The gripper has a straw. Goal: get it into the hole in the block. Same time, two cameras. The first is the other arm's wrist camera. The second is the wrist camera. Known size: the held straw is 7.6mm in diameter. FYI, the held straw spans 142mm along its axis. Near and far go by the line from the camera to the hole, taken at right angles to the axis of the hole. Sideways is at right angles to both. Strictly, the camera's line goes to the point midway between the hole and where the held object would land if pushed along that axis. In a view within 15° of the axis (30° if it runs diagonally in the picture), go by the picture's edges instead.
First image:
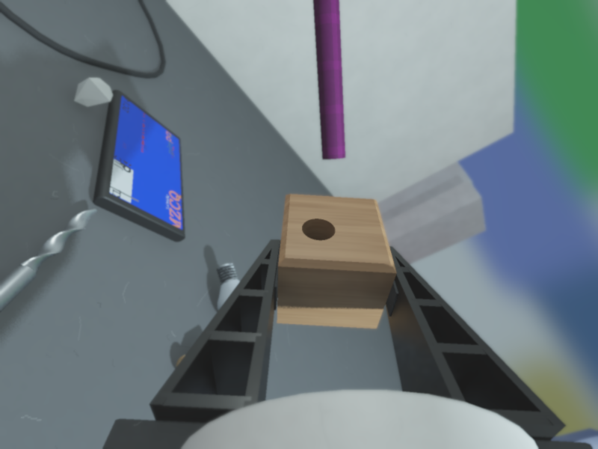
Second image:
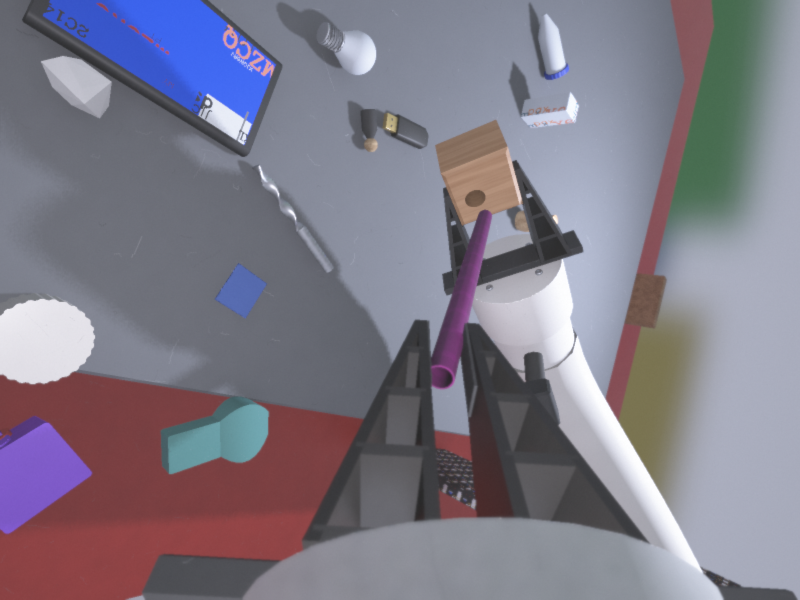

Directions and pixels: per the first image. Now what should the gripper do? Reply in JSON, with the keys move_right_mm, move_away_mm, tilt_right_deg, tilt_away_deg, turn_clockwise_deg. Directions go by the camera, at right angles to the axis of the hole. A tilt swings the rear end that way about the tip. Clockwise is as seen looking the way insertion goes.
{"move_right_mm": -2.1, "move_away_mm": -5.8, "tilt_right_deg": 10, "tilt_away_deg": -24, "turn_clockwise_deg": 0}
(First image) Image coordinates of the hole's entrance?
[318, 229]
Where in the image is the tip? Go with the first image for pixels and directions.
[333, 158]
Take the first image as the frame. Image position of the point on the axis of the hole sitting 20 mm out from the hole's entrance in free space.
[324, 181]
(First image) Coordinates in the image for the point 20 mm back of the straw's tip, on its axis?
[330, 92]
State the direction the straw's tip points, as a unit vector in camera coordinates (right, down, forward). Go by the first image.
[0.08, 0.97, 0.25]
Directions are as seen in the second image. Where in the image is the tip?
[485, 216]
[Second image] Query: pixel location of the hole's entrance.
[475, 198]
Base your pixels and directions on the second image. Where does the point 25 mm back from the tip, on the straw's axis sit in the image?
[480, 231]
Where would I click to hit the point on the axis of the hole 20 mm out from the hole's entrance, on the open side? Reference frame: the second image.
[481, 219]
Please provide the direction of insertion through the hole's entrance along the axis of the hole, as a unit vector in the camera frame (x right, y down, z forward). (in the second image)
[-0.05, -0.74, 0.67]
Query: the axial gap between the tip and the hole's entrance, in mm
25 mm
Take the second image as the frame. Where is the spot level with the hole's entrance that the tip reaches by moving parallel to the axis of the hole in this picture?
[477, 189]
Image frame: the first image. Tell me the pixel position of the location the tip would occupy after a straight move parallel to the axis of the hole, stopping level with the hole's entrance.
[325, 219]
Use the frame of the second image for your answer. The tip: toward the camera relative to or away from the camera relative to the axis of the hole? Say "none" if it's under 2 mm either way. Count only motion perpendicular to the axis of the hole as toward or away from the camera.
Toward
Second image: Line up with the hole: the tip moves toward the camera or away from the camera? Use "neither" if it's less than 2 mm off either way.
Away
